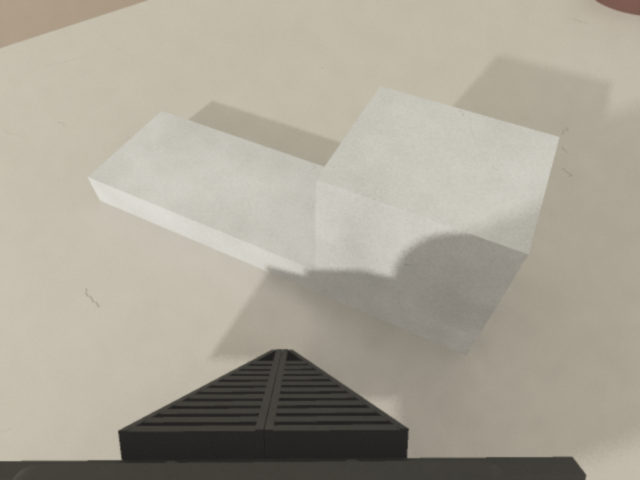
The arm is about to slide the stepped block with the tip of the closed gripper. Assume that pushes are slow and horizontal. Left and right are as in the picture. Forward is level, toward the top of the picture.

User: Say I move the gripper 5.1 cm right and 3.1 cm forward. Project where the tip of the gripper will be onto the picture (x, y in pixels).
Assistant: (432, 282)

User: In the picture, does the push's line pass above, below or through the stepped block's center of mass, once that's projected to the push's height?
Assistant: Below it

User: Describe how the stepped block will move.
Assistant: It slides, and turns counterclockwise by about 20° (seen from above).

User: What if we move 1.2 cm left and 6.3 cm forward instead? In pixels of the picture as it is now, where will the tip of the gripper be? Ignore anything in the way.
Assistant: (259, 214)

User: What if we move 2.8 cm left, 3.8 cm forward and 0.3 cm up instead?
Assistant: (210, 260)

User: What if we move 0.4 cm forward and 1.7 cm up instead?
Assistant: (279, 329)
